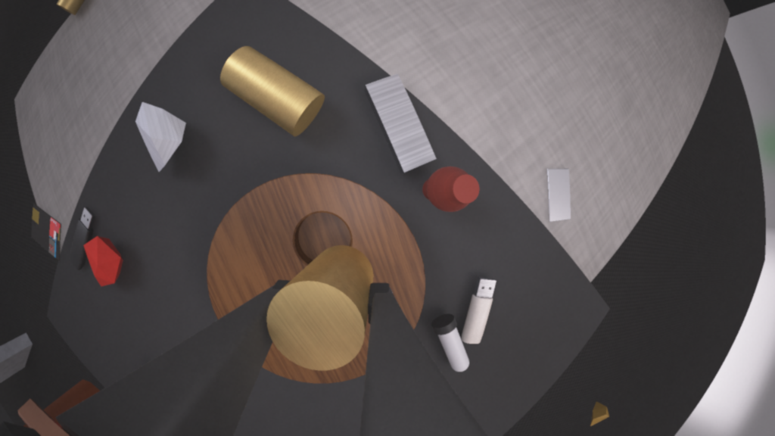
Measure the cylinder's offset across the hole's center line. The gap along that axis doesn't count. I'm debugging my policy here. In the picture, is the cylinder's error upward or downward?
Downward
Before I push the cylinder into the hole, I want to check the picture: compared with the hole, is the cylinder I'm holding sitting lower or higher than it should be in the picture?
lower
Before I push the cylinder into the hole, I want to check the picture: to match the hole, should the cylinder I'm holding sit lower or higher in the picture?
higher
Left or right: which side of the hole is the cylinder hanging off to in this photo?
right
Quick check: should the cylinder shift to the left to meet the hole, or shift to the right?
It should shift to the left.
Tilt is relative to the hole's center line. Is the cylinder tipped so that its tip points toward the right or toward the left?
Its tip points toward the right.
